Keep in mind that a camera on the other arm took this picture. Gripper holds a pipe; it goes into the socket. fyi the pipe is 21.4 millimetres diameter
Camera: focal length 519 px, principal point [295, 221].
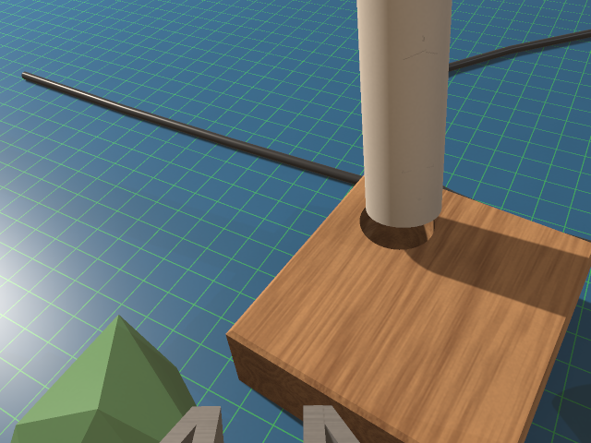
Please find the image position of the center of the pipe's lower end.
[403, 206]
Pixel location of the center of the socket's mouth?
[397, 221]
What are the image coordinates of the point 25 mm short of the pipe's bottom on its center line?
[403, 126]
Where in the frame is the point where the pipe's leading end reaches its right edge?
[441, 207]
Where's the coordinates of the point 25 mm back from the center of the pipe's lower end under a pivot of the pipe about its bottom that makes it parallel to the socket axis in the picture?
[411, 136]
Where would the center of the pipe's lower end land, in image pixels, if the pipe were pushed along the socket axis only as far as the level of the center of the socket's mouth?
[400, 228]
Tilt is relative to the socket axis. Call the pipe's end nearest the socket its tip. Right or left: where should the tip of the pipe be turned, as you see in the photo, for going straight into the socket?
left
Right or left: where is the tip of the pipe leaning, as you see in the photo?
right
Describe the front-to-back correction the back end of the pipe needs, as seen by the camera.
Leaning toward the camera
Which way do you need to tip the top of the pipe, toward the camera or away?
toward
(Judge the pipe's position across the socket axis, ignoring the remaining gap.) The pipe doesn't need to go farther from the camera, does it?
Yes, it does.
